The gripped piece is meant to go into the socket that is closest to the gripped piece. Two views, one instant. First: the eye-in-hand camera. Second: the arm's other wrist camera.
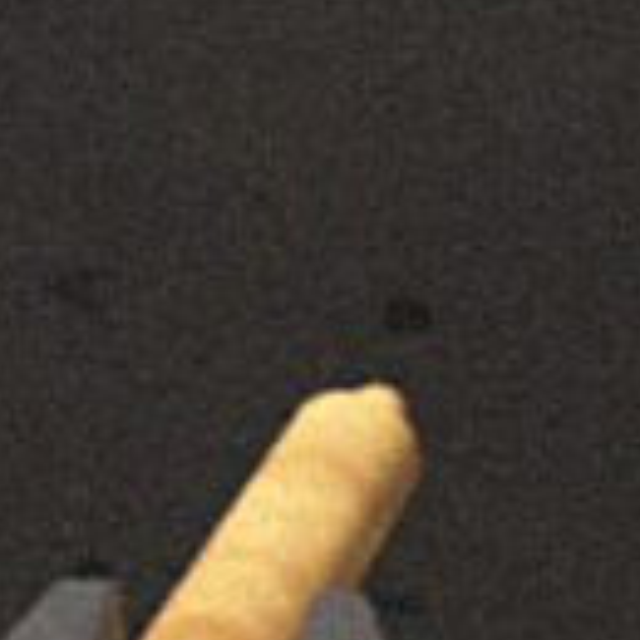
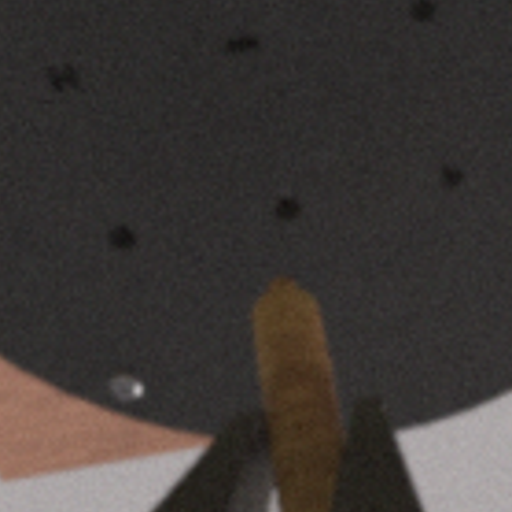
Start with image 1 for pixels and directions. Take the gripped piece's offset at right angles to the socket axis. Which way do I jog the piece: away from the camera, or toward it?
away
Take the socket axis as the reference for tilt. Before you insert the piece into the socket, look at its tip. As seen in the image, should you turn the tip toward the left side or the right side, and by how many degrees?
The left side, 7 degrees
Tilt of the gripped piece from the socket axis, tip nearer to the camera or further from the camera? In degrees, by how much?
further, 1°
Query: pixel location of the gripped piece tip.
[380, 411]
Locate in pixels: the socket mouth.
[406, 321]
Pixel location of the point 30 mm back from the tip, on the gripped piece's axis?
[248, 623]
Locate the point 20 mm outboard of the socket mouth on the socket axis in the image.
[364, 450]
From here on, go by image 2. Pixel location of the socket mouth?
[286, 208]
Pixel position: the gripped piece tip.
[281, 287]
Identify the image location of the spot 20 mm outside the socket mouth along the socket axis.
[282, 276]
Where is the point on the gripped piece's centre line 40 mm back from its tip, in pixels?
[312, 473]
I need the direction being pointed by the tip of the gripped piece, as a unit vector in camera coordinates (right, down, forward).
[-0.19, -0.61, 0.77]
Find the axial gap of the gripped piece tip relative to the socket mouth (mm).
19 mm
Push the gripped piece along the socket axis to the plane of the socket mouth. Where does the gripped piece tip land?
[285, 223]
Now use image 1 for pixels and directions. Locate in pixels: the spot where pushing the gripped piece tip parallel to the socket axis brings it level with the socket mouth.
[418, 292]
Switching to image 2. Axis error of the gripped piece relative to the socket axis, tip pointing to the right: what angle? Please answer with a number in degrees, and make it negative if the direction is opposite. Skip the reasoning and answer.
-7
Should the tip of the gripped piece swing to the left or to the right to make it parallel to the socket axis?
right
